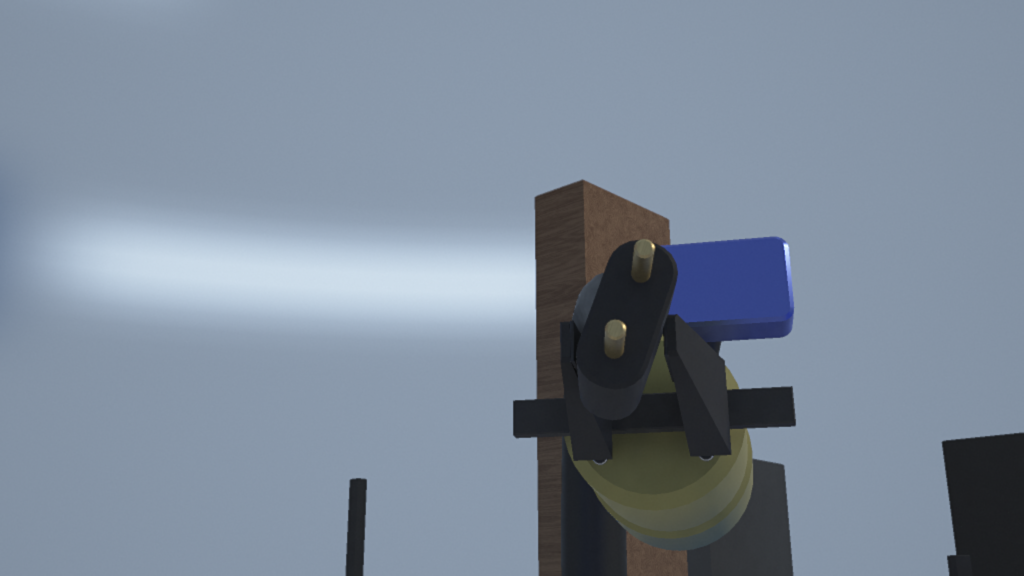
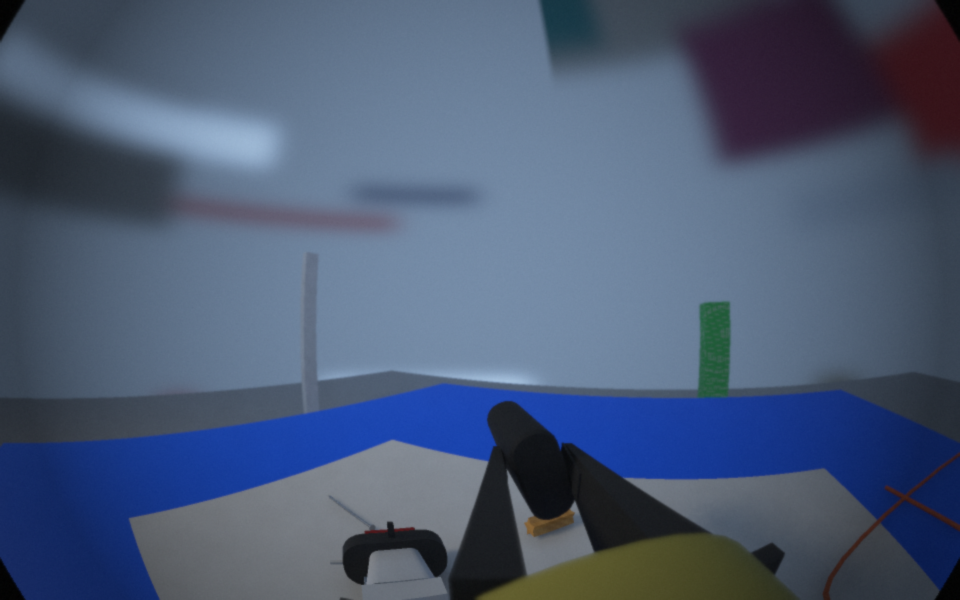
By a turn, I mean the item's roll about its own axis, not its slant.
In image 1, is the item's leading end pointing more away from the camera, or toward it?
toward
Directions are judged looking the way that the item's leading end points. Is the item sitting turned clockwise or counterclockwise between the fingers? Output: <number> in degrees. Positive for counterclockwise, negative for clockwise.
21
